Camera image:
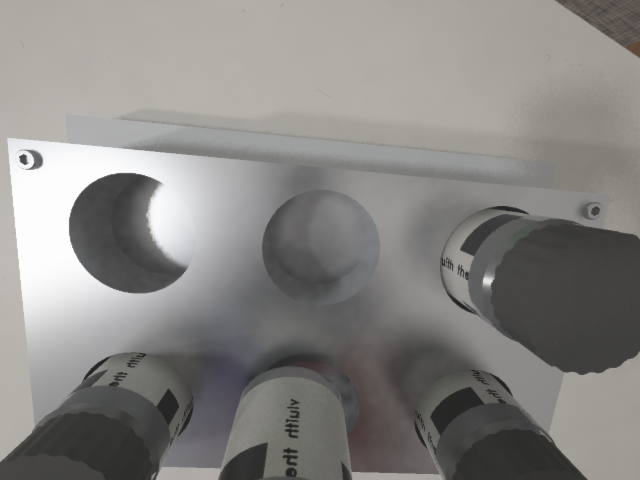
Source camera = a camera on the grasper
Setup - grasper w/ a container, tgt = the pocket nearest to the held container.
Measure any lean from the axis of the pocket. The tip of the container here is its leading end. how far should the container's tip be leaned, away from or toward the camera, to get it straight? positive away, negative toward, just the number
+7°
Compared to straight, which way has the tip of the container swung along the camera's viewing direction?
Toward the camera
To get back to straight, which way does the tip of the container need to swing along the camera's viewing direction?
Away from the camera
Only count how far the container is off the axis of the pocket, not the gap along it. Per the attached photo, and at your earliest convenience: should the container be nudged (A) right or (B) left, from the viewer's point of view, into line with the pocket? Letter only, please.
A
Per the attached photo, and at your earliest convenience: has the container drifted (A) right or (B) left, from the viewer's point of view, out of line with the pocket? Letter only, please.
B
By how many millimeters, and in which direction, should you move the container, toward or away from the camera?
4.4 mm away from the camera
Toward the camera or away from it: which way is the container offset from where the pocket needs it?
Toward
